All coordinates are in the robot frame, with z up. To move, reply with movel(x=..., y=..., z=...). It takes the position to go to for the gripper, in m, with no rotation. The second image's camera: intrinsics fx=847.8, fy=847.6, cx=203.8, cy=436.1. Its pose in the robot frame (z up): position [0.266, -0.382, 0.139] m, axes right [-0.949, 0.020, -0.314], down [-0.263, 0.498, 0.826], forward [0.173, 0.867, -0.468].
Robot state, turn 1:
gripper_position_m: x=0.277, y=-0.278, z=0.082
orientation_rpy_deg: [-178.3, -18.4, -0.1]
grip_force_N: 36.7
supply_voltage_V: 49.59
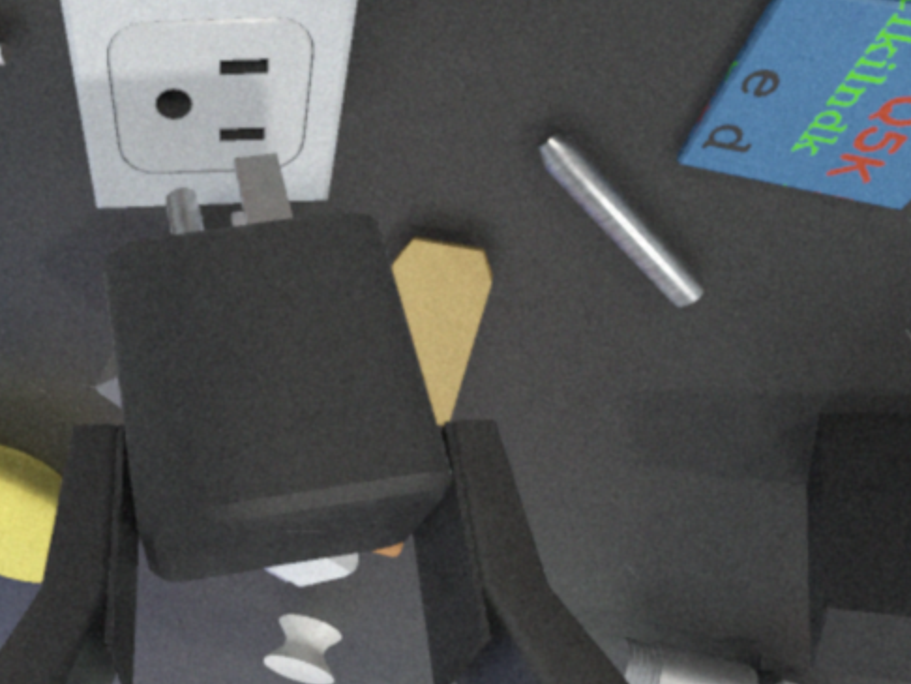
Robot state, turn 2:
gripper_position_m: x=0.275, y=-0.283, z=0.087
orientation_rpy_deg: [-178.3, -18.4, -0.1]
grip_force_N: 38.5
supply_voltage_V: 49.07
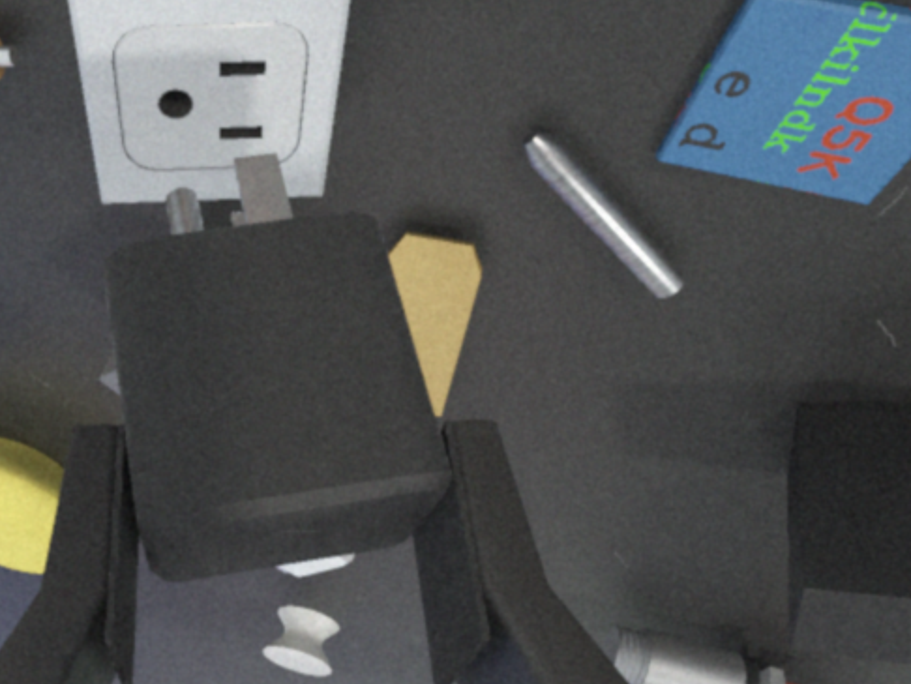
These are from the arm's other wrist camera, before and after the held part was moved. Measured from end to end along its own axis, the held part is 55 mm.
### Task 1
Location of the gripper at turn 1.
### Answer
x=0.277, y=-0.278, z=0.082
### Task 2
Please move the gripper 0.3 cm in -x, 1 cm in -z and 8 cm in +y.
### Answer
movel(x=0.272, y=-0.203, z=0.077)
